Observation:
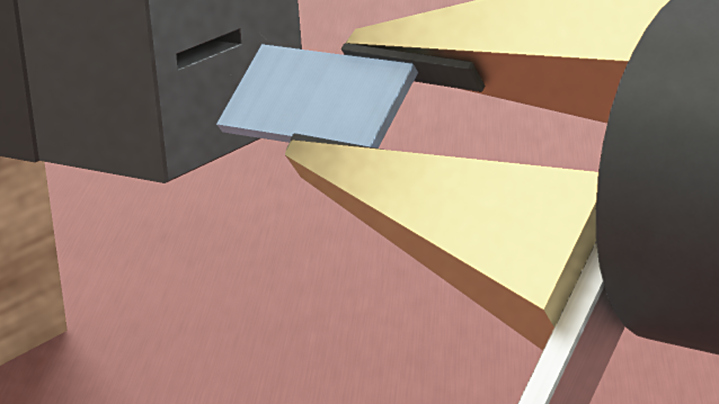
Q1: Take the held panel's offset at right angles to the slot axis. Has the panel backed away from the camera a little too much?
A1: No
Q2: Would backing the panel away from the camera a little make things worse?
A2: No
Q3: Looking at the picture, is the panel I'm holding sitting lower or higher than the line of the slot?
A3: lower
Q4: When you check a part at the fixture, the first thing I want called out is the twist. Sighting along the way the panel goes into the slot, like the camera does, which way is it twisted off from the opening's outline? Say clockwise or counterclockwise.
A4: counterclockwise
